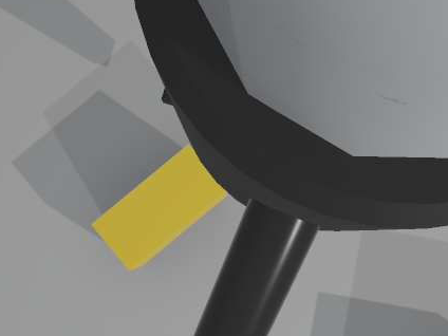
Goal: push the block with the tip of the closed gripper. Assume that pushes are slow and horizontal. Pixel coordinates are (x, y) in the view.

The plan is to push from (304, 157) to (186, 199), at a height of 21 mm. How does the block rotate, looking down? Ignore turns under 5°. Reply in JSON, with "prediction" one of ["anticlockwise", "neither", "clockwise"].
{"prediction": "neither"}
